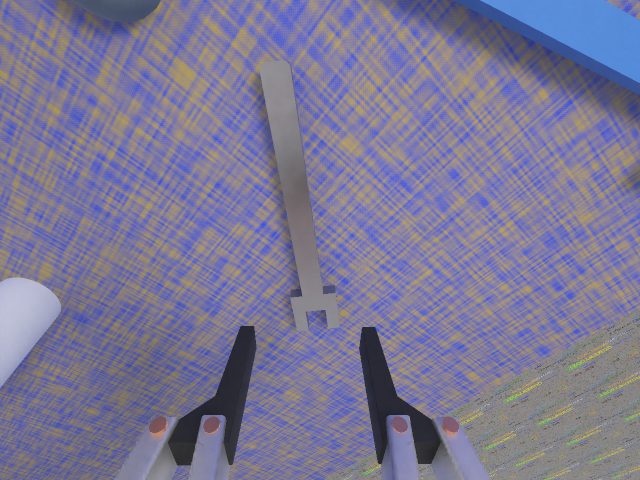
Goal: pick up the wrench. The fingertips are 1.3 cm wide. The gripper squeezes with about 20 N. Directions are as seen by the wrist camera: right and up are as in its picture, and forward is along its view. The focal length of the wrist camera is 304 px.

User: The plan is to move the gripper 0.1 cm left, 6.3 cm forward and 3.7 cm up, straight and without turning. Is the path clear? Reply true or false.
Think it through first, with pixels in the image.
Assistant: Path of the gripper's tip: (308, 337) to (309, 246)
Height above the table: 8.8 cm to 1.5 cm
Nothing is in the way.
Answer: true

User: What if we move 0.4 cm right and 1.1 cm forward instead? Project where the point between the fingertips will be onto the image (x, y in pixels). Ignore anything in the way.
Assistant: (318, 330)

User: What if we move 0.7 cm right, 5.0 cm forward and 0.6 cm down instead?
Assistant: (323, 320)

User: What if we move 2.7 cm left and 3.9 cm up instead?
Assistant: (244, 245)

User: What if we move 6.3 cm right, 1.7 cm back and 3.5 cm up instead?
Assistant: (480, 255)
